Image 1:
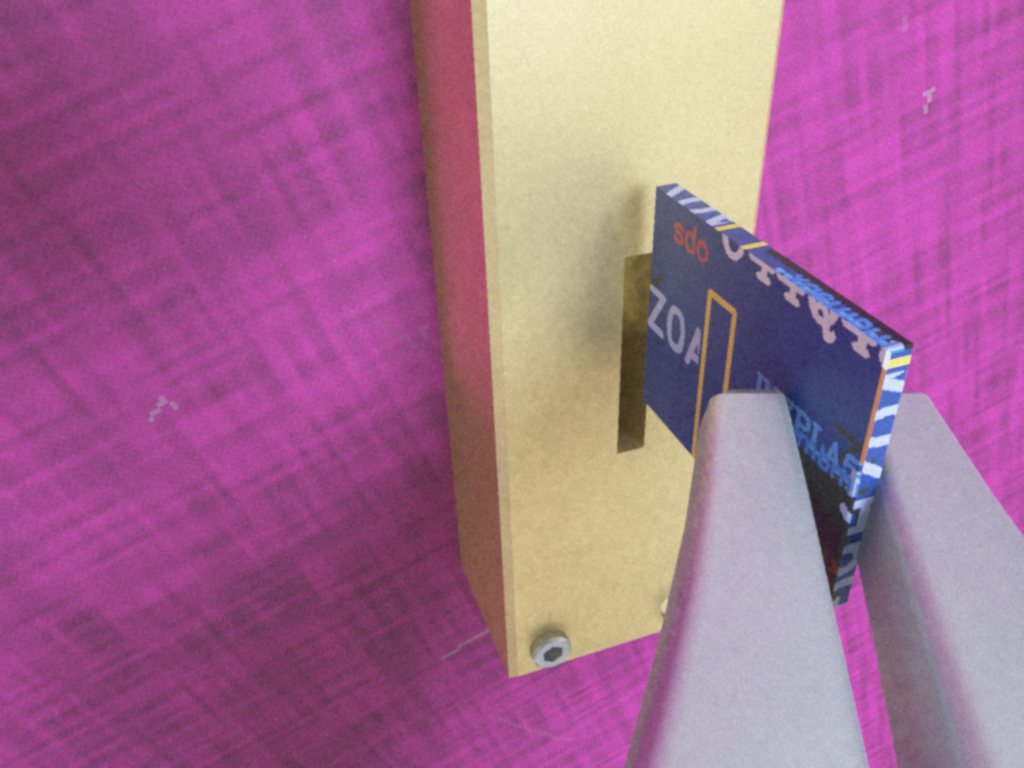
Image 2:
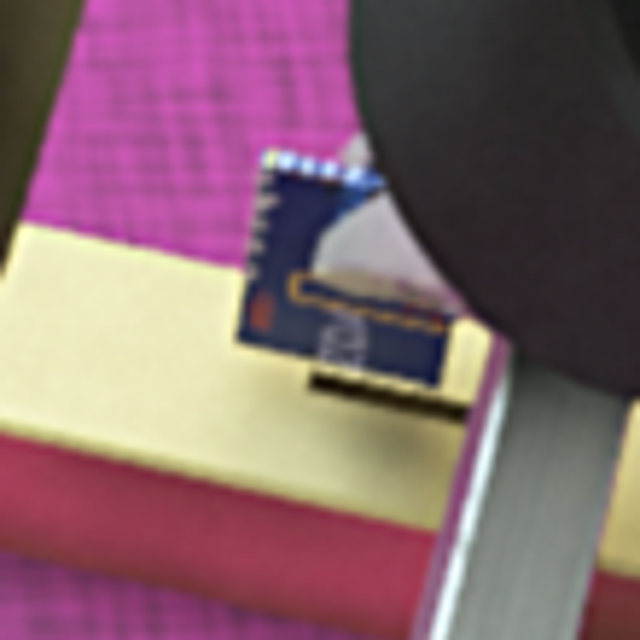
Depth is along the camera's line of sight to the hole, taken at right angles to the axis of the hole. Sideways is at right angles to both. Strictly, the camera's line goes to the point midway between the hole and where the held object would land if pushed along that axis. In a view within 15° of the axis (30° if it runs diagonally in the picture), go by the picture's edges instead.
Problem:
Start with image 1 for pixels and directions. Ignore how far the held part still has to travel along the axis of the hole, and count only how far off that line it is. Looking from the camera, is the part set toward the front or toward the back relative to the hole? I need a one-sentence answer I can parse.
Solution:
It is set toward the front.
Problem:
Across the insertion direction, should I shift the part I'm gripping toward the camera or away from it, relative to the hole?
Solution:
I should shift it away from the camera.
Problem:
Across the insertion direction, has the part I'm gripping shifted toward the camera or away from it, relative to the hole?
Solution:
It has shifted toward the camera.
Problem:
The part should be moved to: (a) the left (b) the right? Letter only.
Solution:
a
